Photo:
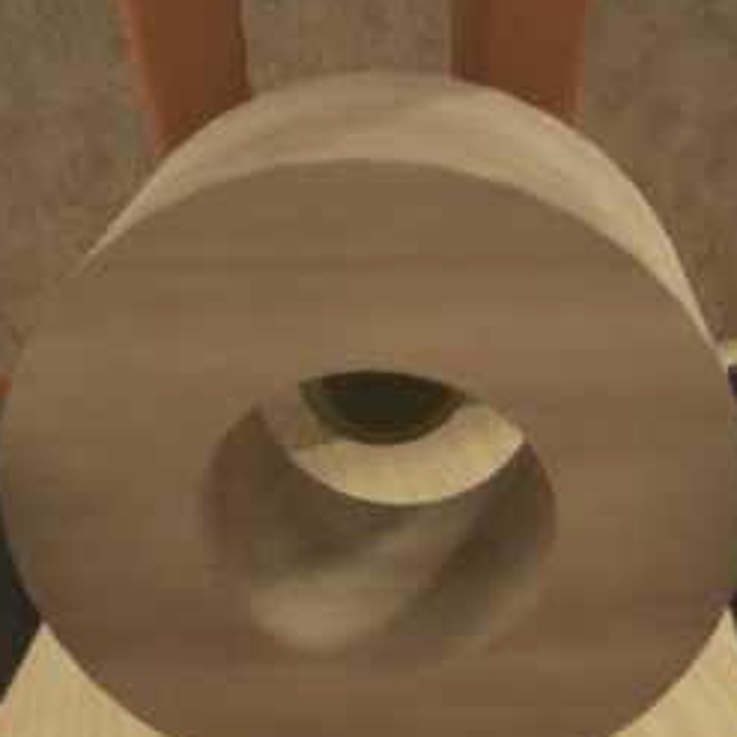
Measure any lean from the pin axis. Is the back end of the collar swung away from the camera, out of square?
Yes
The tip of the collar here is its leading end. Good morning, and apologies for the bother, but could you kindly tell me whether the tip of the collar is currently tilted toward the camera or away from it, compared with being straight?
Toward
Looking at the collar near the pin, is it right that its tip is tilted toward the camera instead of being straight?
Yes
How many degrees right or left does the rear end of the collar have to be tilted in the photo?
11.1° right.
